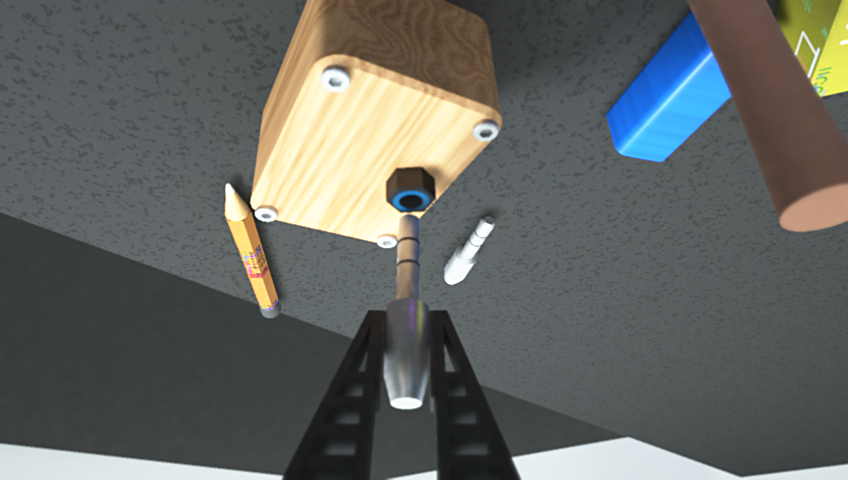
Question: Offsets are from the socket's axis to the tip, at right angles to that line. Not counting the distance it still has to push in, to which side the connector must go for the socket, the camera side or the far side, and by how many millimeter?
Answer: To the camera side, 6.0 mm.
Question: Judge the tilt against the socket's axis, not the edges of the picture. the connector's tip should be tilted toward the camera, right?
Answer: yes
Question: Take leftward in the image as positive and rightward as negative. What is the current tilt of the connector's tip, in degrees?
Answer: -2.4°
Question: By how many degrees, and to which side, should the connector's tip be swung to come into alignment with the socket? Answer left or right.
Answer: 2.4 degrees, left
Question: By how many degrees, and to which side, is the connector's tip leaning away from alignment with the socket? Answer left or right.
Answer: 2.4 degrees, right
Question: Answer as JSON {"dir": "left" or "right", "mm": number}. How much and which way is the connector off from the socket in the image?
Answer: {"dir": "left", "mm": 0.7}
